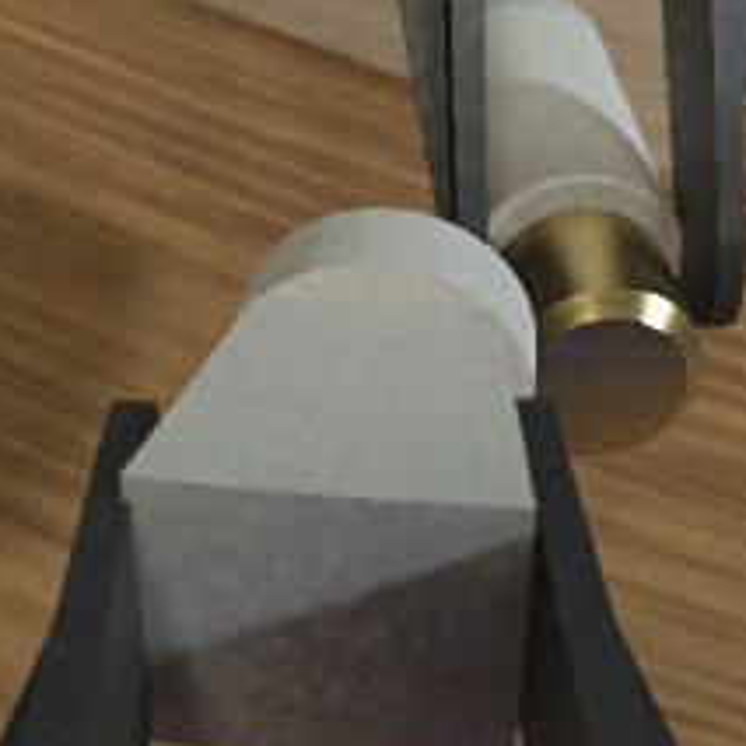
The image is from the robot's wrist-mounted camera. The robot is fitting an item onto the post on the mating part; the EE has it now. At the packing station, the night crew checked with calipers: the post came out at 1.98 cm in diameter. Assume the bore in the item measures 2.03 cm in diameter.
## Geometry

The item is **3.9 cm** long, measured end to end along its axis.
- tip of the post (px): (606, 386)
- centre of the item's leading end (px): (386, 336)
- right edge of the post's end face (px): (687, 370)
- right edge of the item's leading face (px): (534, 320)
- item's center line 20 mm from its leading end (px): (360, 471)
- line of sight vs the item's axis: 33°
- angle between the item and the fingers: 8°
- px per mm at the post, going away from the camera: 8.3
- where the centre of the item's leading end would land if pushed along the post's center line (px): (385, 313)
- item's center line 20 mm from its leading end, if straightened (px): (396, 473)
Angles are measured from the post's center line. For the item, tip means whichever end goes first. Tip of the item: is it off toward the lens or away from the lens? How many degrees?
Away from the lens, 2°
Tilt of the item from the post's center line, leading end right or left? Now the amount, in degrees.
right, 8°
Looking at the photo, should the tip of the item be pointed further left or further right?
It should be pointed further left.
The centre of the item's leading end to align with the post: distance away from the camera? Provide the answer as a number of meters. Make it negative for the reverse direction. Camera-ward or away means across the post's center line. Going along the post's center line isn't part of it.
0.0130
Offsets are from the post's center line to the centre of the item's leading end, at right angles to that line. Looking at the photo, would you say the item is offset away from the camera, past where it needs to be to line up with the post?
No
